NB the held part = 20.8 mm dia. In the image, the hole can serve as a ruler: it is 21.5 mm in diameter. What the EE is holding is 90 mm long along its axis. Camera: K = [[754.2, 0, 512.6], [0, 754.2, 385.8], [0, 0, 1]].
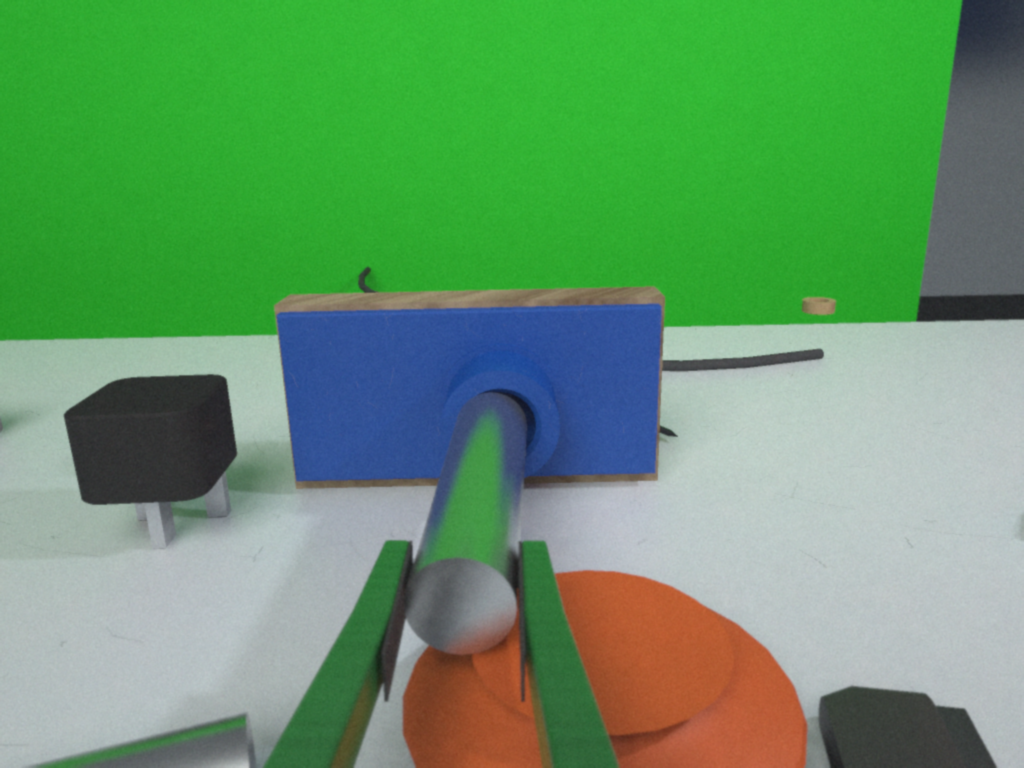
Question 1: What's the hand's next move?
Swing the held part's tail end 2.6 deg to the right, pivoting on its tip. Move the held part 3 mm to the right and 1 mm away from the viewer. Then slide it straight in.
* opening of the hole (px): (500, 428)
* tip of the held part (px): (491, 425)
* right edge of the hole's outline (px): (536, 429)
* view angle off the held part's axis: 22.1 deg
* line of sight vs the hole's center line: 20.8 deg
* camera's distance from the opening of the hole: 22.4 cm

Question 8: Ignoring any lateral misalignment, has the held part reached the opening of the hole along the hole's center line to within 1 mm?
yes
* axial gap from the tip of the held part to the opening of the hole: 1 mm
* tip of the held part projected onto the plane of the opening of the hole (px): (491, 425)
